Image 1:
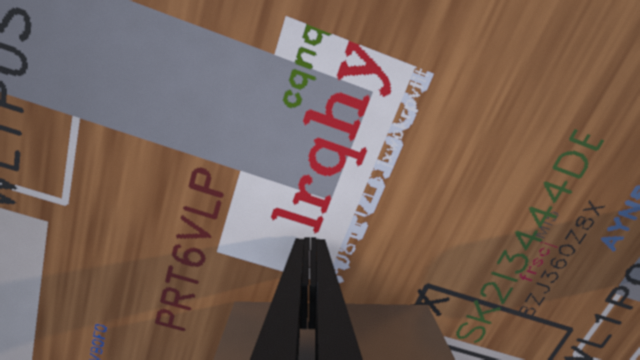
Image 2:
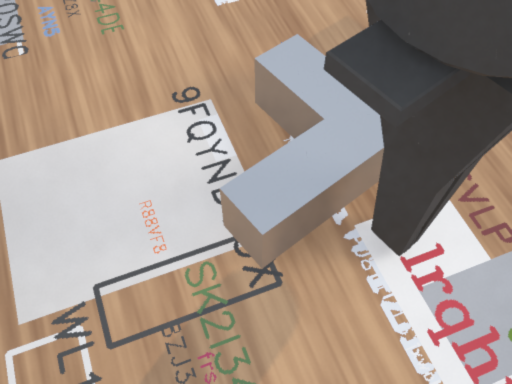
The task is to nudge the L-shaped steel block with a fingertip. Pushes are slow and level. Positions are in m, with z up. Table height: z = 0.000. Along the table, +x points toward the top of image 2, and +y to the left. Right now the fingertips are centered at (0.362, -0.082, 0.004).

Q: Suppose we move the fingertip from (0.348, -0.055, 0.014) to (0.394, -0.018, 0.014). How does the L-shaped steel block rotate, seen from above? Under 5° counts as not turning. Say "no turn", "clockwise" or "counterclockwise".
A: clockwise
